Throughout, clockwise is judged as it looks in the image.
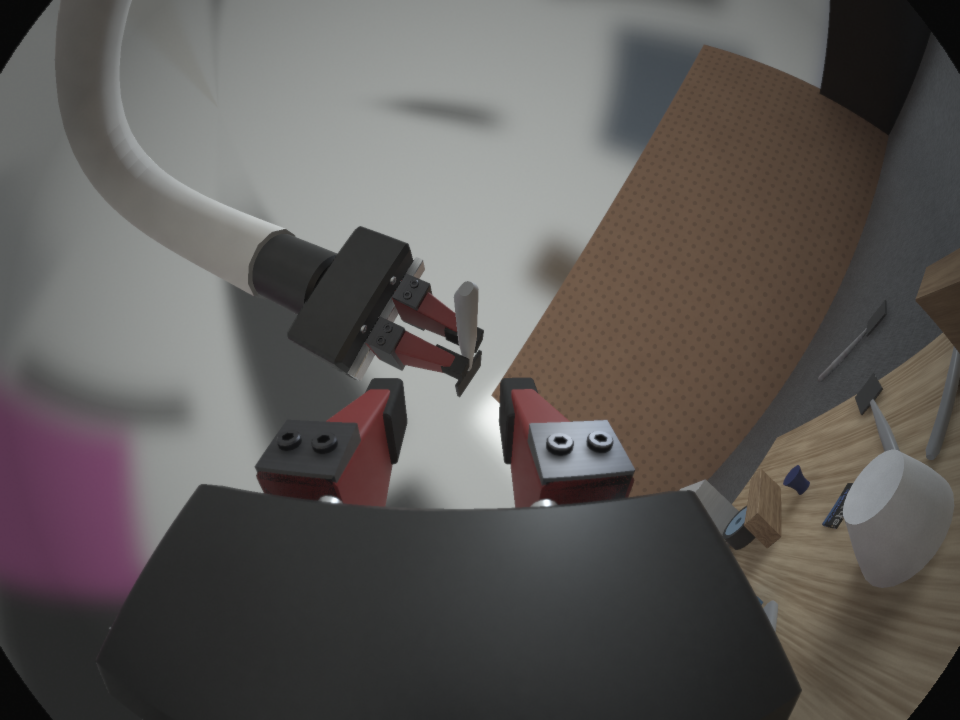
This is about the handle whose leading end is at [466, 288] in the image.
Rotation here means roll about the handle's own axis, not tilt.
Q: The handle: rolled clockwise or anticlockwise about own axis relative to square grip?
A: Clockwise
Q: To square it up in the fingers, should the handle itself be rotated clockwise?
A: No
